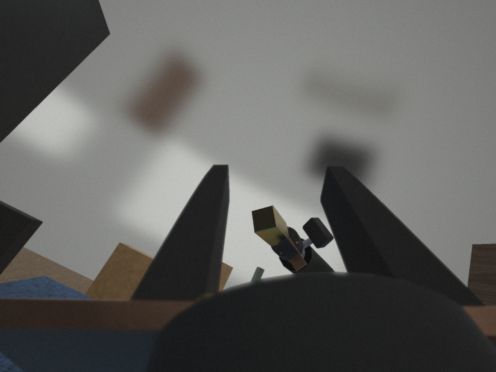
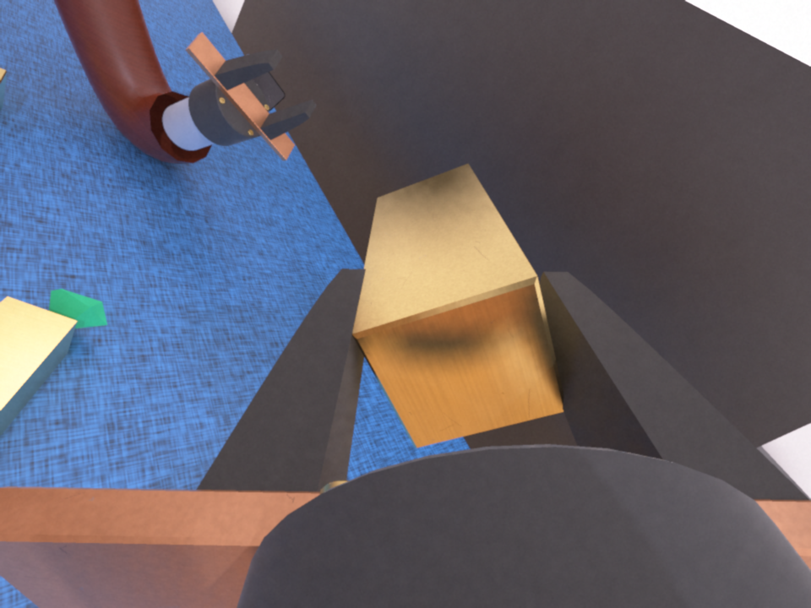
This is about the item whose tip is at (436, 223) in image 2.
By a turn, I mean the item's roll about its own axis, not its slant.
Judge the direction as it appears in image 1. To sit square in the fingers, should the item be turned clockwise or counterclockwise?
Counterclockwise
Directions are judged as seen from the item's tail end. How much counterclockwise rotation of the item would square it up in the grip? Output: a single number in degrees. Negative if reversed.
-21
